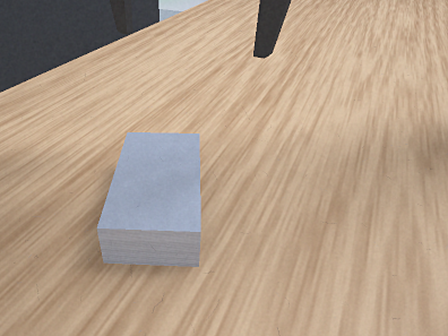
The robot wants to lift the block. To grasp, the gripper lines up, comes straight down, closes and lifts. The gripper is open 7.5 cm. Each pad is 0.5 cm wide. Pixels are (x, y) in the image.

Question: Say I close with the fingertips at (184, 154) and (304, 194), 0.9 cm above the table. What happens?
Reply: A finger hits the block on the way in.
